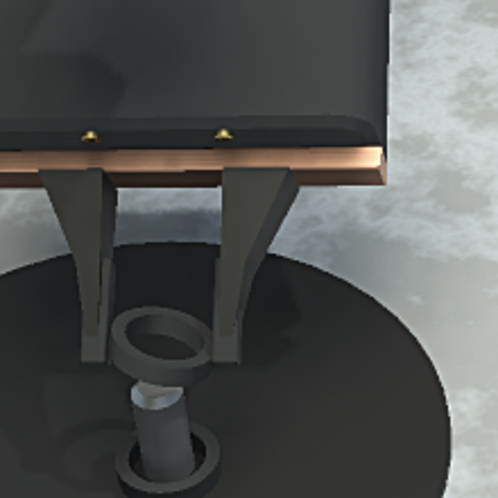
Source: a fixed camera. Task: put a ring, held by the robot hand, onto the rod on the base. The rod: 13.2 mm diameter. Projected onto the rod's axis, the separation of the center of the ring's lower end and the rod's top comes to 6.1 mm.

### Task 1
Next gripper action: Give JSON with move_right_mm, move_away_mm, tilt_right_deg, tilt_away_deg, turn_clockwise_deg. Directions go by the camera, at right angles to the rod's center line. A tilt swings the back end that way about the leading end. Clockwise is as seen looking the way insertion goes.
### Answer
{"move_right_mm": -2.4, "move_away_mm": -3.7, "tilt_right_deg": -18, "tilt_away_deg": -5, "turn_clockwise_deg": 0}

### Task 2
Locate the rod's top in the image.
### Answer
(155, 385)

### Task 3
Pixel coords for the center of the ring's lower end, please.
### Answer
(160, 356)

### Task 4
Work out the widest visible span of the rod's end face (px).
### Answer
36 px

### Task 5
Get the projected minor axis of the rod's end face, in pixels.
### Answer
24 px

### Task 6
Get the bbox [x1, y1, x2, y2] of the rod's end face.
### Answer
[137, 373, 173, 398]

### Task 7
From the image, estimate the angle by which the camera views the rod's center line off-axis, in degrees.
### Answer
49°

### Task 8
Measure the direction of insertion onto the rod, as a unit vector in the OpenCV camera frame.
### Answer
[0.10, 0.81, 0.58]

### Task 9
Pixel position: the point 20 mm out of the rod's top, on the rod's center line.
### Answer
(145, 325)

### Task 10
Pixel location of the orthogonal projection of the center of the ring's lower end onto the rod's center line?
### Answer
(152, 367)

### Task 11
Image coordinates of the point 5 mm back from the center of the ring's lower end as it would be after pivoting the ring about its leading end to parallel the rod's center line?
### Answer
(158, 341)

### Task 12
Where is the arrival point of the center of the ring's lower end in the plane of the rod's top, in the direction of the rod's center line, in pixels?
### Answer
(163, 374)
